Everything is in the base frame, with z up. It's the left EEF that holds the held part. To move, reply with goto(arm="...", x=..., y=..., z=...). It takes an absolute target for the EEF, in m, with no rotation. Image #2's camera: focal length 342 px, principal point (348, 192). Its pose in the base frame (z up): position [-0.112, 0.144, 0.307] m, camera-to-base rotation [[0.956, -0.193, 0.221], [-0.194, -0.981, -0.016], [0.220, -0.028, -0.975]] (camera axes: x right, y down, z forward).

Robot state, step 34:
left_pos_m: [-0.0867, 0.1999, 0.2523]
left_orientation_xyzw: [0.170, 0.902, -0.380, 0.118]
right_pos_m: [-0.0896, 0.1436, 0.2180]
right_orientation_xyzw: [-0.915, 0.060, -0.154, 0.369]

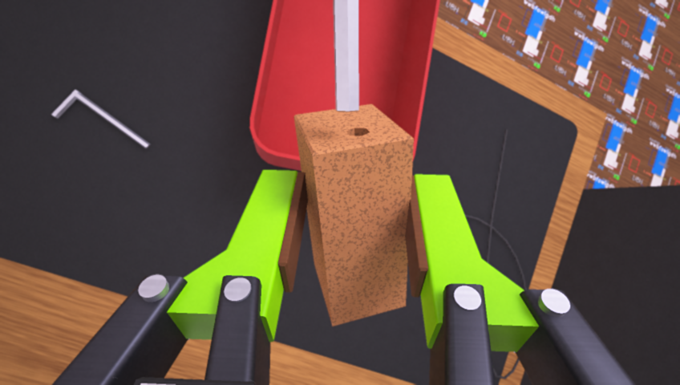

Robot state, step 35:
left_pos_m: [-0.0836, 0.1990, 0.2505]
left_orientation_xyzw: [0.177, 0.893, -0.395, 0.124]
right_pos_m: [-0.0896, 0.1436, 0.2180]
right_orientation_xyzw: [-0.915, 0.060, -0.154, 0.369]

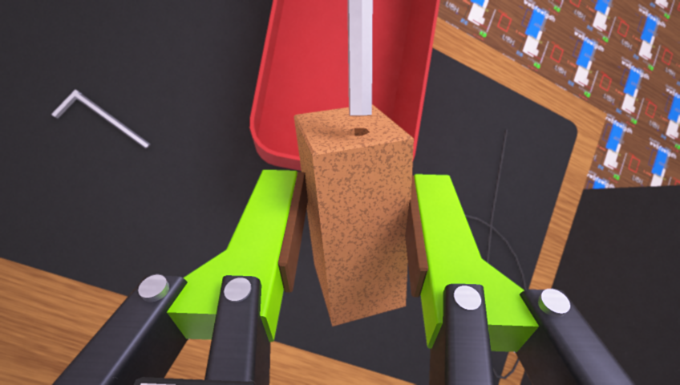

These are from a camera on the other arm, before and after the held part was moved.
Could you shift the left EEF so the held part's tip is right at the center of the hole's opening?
goto(arm="left", x=-0.0833, y=0.1966, z=0.2456)

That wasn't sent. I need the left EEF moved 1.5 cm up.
goto(arm="left", x=-0.0836, y=0.1990, z=0.2655)

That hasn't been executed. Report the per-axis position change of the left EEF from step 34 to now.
[0.0031, -0.0009, -0.0018]
